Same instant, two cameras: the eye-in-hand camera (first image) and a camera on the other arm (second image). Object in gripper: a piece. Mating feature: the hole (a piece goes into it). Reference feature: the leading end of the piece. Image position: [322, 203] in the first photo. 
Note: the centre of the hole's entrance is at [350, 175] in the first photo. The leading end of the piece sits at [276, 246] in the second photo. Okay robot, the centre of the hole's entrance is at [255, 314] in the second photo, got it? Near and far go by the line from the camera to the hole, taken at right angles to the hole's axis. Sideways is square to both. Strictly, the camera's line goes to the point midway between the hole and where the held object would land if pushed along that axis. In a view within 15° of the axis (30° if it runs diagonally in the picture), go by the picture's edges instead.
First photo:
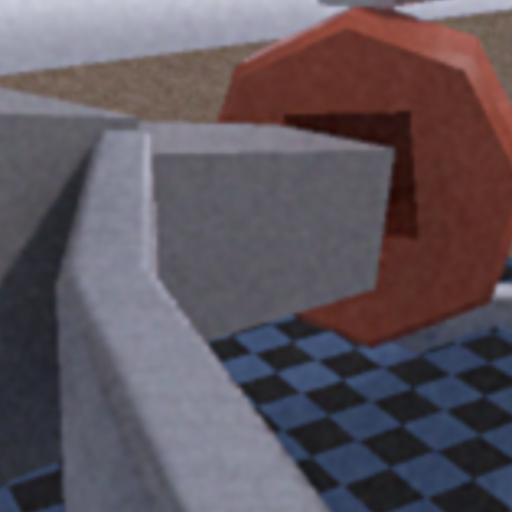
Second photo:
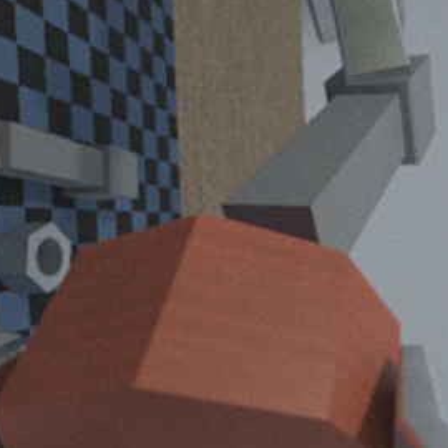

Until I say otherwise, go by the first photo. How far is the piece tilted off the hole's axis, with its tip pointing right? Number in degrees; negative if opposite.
20
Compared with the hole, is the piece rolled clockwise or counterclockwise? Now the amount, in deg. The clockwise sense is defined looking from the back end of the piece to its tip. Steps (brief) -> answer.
Across its tip, its midline runs from [313, 271] to [332, 136]
Matched to the hole, that would run from [323, 273] to [322, 135]
So it's rolled about 10° clockwise
Answer: Clockwise, 10 deg
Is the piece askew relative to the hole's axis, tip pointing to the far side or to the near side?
Far side
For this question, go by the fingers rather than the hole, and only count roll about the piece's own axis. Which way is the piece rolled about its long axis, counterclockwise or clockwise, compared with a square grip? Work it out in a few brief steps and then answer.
Across its tip, its midline runs from [313, 271] to [332, 136]
Square in the fingers, that would run from [324, 273] to [321, 135]
So it's rolled about 10° clockwise
Answer: Clockwise
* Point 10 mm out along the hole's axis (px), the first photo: [341, 192]
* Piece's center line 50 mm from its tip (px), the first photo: [133, 226]
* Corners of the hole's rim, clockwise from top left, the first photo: [283, 114], [410, 111], [419, 239], [292, 238]
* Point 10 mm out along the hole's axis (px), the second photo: [265, 272]
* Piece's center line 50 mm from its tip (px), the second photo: [350, 152]
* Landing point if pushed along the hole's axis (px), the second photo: [259, 319]
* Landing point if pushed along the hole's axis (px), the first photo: [340, 173]
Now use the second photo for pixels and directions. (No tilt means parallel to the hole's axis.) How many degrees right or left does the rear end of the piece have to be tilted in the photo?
17° left.
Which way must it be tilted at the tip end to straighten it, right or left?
right
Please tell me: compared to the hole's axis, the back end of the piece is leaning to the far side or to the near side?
Far side
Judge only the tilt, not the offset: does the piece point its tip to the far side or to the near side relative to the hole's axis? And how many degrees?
Near side, 11 deg
